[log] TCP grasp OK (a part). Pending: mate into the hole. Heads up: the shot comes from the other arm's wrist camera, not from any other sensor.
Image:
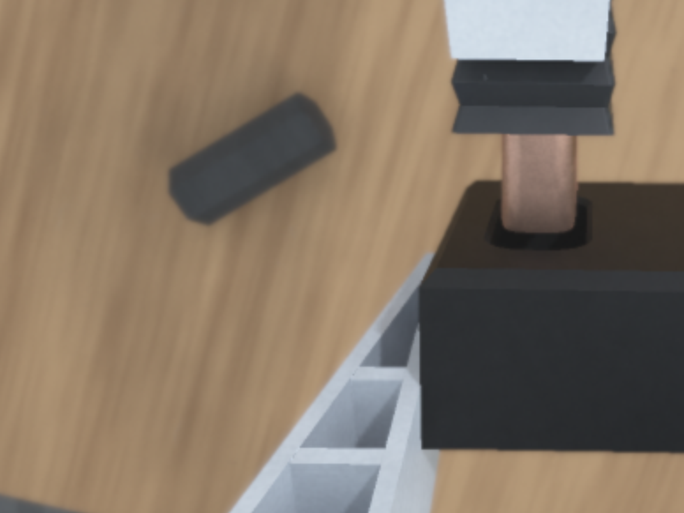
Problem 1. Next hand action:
It's lined up and straight, so guide it straight in.

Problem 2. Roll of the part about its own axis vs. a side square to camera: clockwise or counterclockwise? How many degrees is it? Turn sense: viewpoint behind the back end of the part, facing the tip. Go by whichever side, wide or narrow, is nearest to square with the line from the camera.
clockwise, 3°
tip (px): [541, 209]
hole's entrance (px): [541, 219]
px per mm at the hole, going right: 7.3
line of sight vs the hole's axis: 73°
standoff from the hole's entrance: 1.4 mm
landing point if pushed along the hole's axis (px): [541, 219]
